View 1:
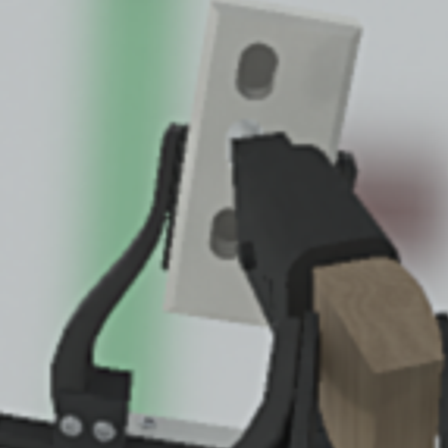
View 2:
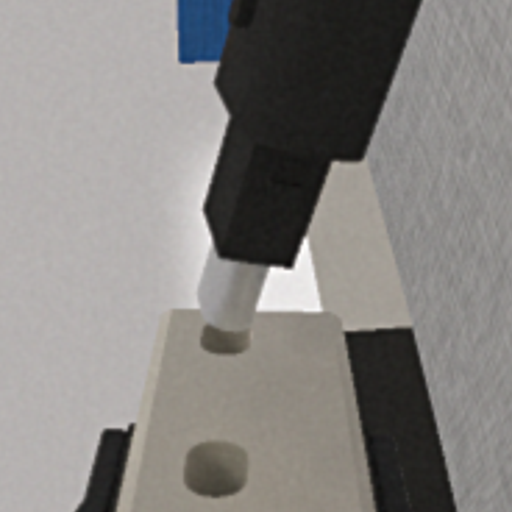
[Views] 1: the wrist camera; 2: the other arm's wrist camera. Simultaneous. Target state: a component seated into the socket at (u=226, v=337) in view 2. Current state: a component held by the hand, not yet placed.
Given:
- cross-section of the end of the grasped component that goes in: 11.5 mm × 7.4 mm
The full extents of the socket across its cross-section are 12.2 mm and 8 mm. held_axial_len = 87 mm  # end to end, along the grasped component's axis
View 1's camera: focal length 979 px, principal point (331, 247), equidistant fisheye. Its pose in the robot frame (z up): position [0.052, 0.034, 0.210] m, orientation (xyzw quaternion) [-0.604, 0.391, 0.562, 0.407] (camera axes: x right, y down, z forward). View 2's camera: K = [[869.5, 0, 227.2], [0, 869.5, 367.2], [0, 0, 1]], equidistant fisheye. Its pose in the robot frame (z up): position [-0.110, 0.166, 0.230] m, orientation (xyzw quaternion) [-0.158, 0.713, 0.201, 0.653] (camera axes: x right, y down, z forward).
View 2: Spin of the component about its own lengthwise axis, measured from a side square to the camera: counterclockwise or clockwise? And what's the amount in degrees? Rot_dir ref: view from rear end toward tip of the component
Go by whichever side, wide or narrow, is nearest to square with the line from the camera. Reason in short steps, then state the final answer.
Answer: Across its tip, its midline runs from (199, 306) to (246, 312)
Square to the camera, that would run from (199, 301) to (246, 317)
So it's rolled about 20° counterclockwise
Answer: 20° counterclockwise
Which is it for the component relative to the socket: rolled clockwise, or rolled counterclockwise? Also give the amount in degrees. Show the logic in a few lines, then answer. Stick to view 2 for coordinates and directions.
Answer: Across its tip, its midline runs from (199, 306) to (246, 312)
Matched to the socket, that would run from (199, 303) to (246, 315)
So it's rolled about 13° counterclockwise
Answer: 13° counterclockwise
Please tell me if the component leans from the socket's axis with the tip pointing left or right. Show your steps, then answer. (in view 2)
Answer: Tip at (222, 309)
30 mm back along its center line: (286, 115)
If it were straight, that would be at (223, 100)
The difference has a component of 61.9 px right
At about 7.84 px/mm, that's 61.9 / 7.84 = 7.9 mm
Its rear end leans asin(7.9 / 30) = 15° that way, so its tip points left
Answer: Left
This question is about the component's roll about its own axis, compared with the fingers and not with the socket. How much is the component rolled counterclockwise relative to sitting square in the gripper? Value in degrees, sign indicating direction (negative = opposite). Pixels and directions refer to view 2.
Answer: -1
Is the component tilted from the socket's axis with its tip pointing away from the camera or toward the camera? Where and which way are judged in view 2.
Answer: Away
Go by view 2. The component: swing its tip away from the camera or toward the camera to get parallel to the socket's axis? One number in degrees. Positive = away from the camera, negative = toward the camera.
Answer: -6
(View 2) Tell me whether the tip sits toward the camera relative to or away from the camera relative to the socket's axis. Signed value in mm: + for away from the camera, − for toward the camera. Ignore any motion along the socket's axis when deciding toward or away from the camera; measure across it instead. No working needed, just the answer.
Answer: -12.6
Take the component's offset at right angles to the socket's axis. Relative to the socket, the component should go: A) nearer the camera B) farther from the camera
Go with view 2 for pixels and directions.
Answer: B
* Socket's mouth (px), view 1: (256, 72)
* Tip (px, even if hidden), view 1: (244, 144)
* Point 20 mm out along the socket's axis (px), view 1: (255, 93)
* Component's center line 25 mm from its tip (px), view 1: (276, 200)
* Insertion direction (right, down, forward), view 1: [-0.06, -0.36, 0.93]
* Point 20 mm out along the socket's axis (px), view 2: (226, 219)
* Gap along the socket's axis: 10.9 mm
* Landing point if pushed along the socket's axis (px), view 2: (222, 376)
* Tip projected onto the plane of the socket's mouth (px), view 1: (246, 131)
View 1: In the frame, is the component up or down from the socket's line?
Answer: It's down from the line in the frame.
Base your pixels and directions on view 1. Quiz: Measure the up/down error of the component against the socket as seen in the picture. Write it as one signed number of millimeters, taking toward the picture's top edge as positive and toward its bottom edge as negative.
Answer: -12.3 mm
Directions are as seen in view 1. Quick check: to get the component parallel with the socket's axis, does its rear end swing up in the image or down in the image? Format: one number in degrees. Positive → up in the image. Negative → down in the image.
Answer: 8
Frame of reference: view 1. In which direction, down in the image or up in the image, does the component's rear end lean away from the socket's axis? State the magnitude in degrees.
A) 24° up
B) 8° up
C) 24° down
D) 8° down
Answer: D
